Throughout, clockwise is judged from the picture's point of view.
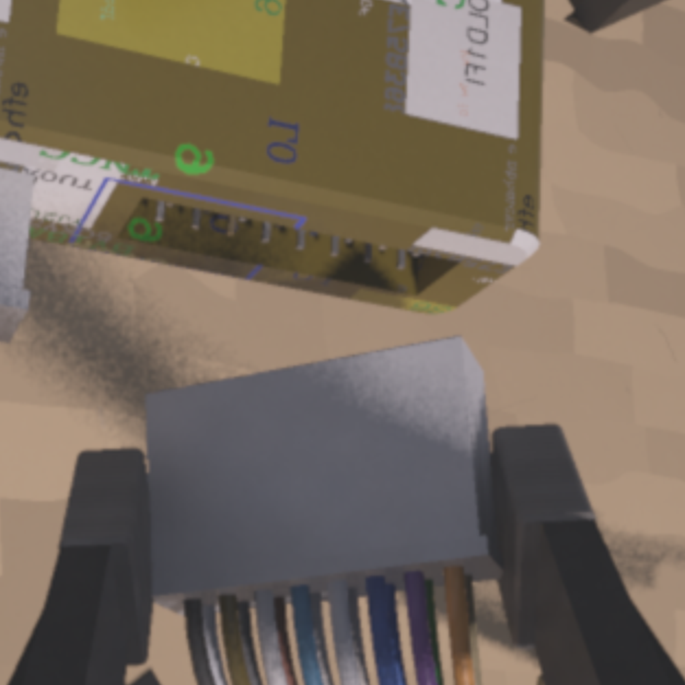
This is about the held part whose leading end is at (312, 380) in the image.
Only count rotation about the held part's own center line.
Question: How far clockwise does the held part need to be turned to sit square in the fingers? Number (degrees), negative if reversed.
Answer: +18
